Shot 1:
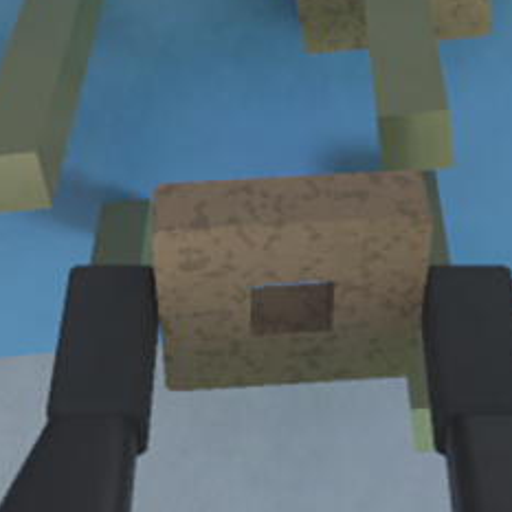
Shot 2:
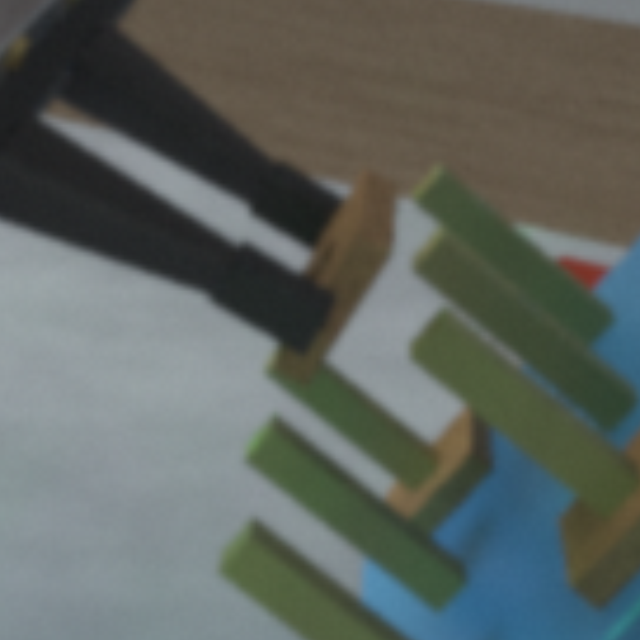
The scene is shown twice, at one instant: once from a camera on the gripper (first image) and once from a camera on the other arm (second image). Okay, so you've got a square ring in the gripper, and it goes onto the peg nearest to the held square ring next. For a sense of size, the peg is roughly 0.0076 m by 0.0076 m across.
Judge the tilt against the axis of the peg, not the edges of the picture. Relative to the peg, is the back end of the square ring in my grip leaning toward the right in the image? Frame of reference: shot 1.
Yes
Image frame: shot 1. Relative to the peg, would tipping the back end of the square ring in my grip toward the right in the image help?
No
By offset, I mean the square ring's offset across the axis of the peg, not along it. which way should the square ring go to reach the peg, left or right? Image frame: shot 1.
right
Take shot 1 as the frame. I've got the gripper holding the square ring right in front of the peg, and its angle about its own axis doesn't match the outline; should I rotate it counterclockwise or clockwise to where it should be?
Rotate it 7° counterclockwise.
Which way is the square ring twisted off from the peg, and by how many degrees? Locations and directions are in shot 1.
Clockwise, 7°
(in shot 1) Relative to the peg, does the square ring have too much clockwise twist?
Yes.
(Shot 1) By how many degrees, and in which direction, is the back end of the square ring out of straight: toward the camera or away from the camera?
10°, away from the camera
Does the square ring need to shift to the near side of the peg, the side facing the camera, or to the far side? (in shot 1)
near
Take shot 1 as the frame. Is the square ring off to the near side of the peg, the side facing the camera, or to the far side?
far
